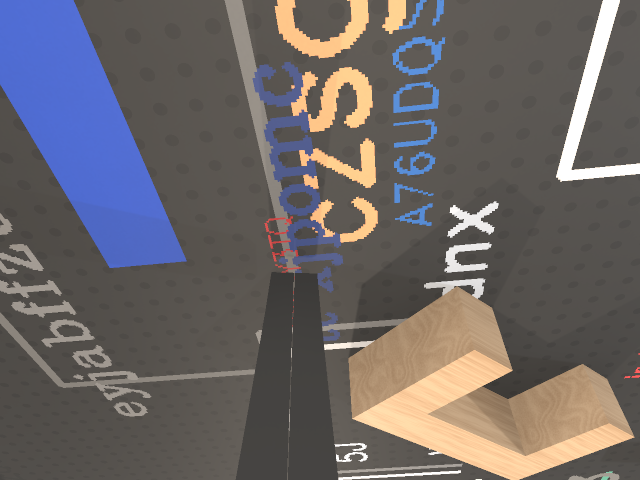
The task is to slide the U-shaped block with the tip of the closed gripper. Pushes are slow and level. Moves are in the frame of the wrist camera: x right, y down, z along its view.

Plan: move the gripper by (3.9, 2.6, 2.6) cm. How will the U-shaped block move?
It slides along with almost no turn.
